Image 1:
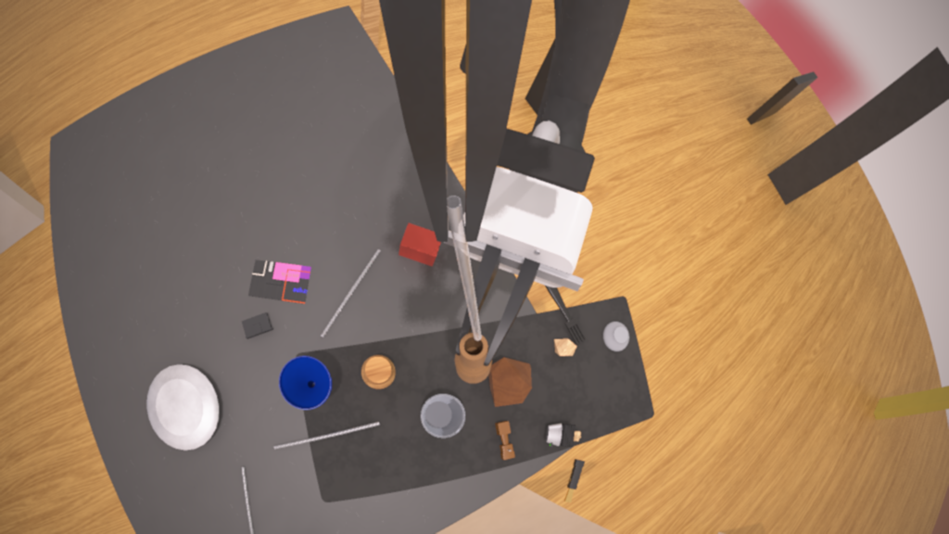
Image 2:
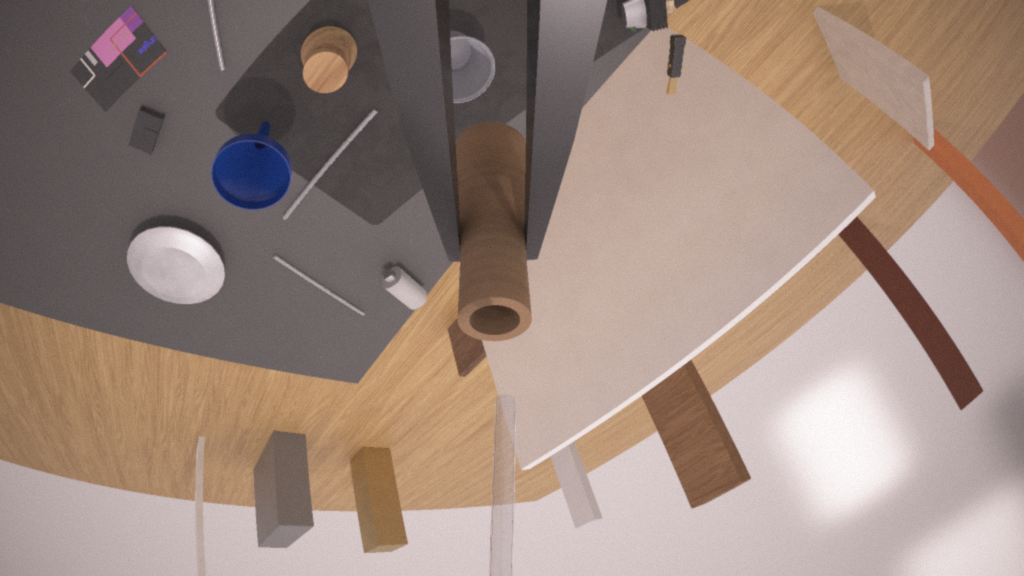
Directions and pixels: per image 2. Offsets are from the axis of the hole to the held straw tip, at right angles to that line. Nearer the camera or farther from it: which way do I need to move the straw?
Farther from it.
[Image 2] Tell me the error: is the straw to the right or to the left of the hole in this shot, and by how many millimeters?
To the right, 2.0 millimeters
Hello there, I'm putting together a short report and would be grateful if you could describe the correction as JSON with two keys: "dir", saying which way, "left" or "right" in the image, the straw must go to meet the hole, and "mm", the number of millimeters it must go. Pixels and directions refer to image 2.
{"dir": "left", "mm": 2.0}
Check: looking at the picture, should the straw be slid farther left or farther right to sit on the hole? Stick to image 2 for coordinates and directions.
Farther left
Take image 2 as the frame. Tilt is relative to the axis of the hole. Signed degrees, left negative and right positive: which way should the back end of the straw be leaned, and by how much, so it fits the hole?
+3°
